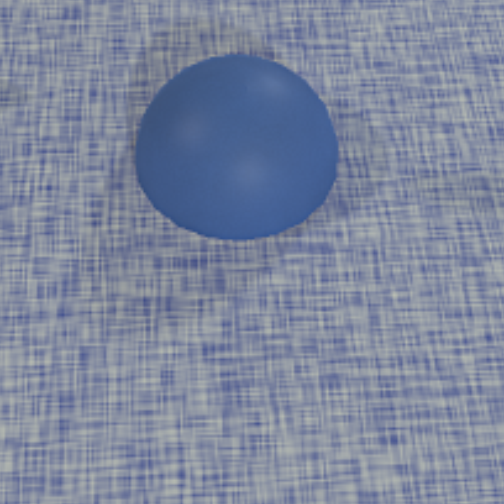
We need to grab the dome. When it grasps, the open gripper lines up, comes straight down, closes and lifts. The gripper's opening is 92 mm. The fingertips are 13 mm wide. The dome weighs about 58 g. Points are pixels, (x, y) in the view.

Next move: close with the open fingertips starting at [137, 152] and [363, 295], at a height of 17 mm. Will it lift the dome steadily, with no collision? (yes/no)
no
